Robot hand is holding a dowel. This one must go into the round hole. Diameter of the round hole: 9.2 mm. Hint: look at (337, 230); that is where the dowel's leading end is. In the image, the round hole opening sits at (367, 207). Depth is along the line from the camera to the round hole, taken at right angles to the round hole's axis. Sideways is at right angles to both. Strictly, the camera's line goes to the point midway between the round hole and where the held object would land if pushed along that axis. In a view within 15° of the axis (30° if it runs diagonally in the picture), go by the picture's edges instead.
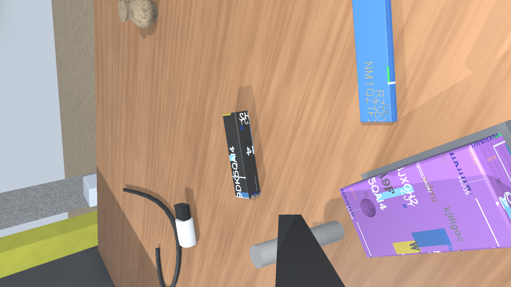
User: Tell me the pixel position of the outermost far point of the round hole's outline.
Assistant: (361, 210)
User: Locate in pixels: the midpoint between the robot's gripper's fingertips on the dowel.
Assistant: (288, 235)
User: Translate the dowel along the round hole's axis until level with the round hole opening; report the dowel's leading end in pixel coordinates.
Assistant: (368, 215)
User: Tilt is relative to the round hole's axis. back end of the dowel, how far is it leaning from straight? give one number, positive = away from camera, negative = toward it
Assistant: -5°
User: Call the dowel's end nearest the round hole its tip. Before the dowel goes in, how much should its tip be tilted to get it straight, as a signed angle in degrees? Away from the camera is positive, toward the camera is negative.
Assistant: -5°
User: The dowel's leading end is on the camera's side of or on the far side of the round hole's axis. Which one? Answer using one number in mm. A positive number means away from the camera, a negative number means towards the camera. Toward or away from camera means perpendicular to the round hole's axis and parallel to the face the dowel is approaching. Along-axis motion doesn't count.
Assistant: 2
